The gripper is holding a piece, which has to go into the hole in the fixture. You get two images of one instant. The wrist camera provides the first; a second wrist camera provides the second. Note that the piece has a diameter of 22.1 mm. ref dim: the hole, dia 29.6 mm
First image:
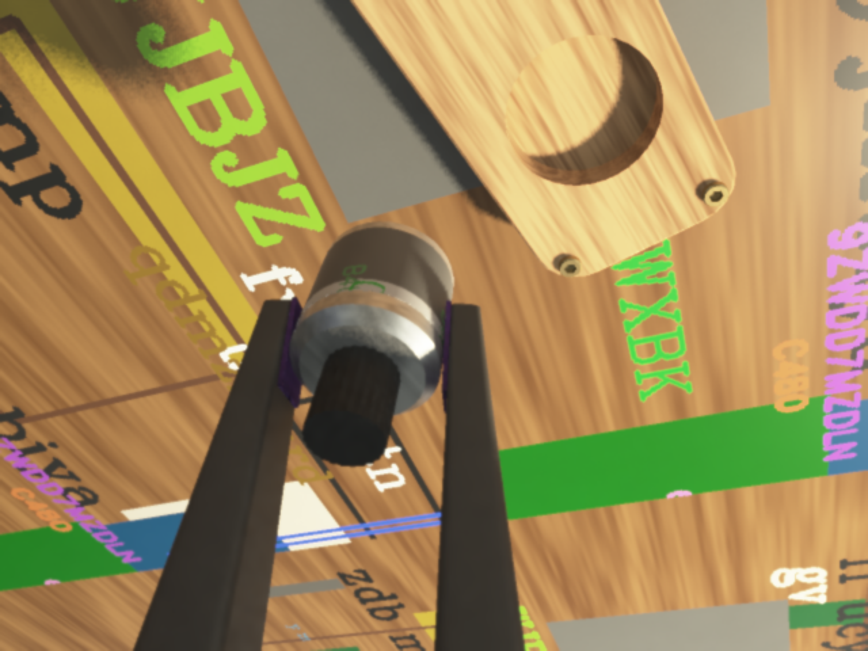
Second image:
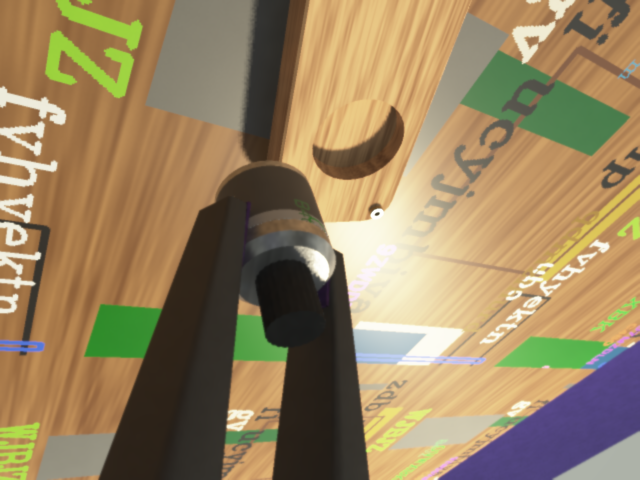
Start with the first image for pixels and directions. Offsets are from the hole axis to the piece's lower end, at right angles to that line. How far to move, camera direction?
13.6 mm toward the camera.
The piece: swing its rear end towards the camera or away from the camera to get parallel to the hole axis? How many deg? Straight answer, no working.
away, 1°
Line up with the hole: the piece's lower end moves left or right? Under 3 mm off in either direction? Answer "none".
right
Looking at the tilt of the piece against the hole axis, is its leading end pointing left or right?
right
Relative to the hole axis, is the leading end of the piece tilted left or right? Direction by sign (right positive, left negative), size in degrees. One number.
2
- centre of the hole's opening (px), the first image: [583, 116]
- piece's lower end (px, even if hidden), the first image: [390, 271]
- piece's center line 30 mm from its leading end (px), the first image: [355, 397]
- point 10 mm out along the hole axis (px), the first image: [588, 138]
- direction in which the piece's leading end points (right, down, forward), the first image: [0.10, -0.63, 0.77]
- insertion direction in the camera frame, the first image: [0.07, -0.64, 0.77]
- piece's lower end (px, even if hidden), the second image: [262, 195]
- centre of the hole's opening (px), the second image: [358, 142]
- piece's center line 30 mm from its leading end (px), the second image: [287, 296]
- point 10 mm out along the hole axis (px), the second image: [369, 162]
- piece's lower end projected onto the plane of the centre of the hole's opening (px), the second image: [242, 118]
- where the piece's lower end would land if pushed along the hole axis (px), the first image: [408, 182]
